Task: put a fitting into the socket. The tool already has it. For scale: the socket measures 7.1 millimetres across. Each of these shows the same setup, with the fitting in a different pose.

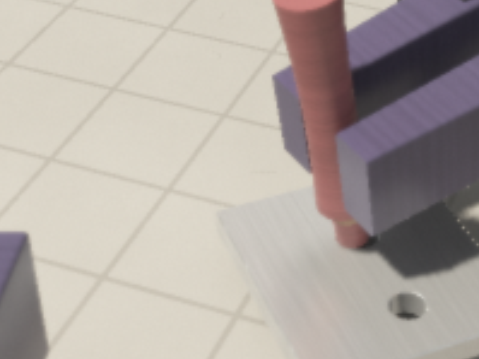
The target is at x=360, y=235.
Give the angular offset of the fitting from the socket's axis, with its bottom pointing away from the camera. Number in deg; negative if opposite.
3
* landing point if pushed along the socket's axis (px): x=352, y=238
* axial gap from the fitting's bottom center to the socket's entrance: 0.7 mm

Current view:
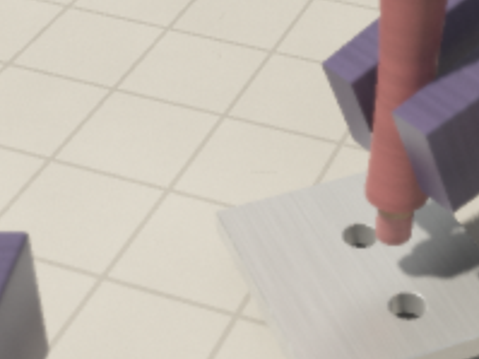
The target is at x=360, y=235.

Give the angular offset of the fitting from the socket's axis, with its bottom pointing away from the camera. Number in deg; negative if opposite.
0
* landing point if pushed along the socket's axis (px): x=390, y=272
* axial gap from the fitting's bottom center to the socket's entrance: 9.9 mm

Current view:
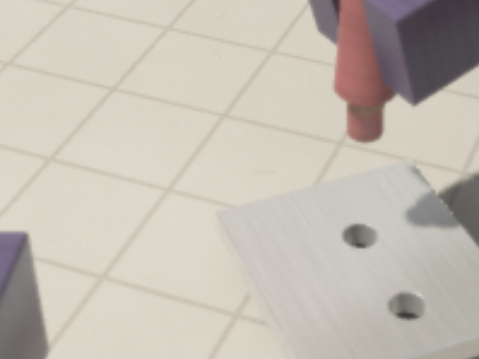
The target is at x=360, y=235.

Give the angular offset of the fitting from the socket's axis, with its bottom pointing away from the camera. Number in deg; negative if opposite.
0
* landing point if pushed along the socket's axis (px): x=360, y=235
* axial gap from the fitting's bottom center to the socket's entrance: 25.3 mm
